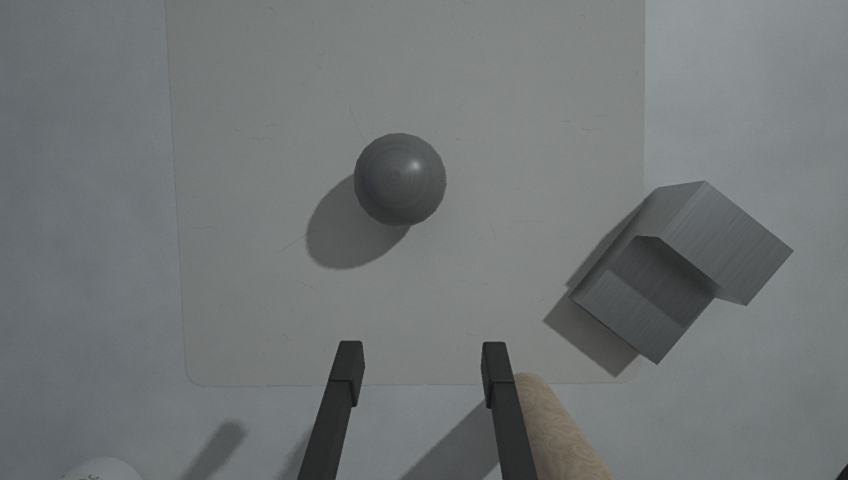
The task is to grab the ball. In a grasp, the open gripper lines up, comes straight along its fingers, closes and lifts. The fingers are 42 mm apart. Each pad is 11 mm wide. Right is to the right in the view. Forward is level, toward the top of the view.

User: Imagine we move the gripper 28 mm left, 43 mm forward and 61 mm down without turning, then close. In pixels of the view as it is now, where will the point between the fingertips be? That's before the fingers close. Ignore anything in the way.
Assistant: (372, 229)

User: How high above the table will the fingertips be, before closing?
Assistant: 25 mm

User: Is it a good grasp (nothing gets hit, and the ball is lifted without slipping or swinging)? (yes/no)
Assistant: no

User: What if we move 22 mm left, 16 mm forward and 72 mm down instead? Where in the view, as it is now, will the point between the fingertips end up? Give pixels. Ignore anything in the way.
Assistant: (386, 278)

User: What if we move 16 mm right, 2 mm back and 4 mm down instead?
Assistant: (466, 356)

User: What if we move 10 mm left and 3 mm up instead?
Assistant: (395, 357)
